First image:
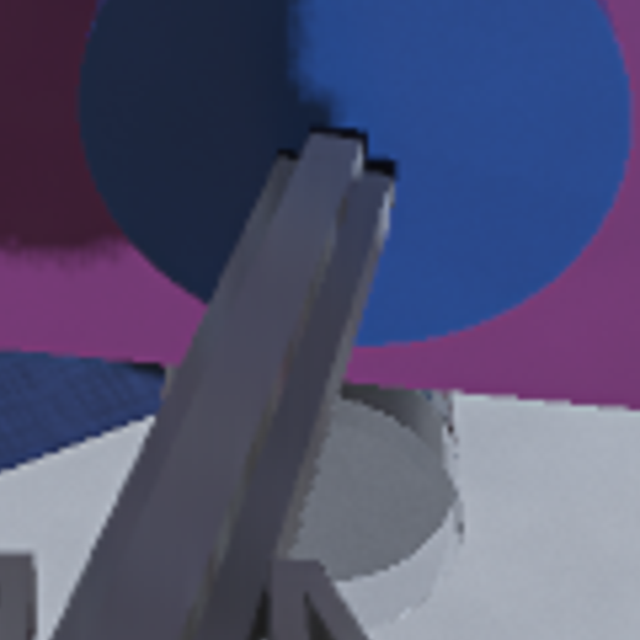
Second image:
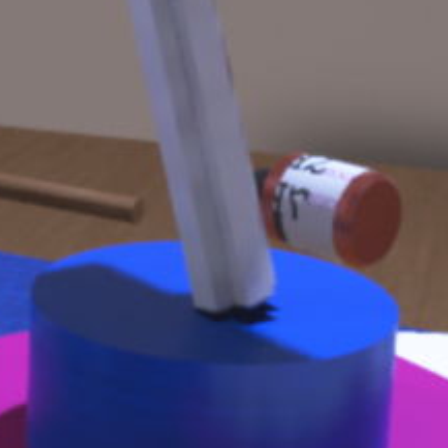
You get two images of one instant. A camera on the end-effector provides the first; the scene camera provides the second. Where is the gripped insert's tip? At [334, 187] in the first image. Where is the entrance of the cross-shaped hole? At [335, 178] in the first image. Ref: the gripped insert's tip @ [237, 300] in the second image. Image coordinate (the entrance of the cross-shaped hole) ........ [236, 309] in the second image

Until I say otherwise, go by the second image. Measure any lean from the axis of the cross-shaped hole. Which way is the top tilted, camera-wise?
Away from the camera.
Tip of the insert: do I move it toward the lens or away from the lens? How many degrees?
Away from the lens, 2°
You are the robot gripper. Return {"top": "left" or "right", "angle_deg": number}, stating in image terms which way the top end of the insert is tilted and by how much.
{"top": "left", "angle_deg": 15}
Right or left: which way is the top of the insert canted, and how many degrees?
Left, 15 degrees
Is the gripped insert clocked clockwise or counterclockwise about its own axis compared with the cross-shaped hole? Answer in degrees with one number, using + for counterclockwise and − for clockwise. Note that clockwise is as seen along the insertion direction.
1
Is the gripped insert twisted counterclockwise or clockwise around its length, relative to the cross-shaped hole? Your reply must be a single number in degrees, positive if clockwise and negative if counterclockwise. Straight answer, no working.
-1
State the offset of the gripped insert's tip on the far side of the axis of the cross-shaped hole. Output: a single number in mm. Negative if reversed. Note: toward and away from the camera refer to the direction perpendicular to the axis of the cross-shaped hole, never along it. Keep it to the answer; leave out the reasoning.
0
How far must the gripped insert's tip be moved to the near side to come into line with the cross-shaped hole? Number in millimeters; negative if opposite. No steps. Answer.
0
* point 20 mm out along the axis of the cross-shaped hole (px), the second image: [244, 175]
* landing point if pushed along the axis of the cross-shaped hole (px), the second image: [236, 310]
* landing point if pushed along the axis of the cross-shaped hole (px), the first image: [334, 178]
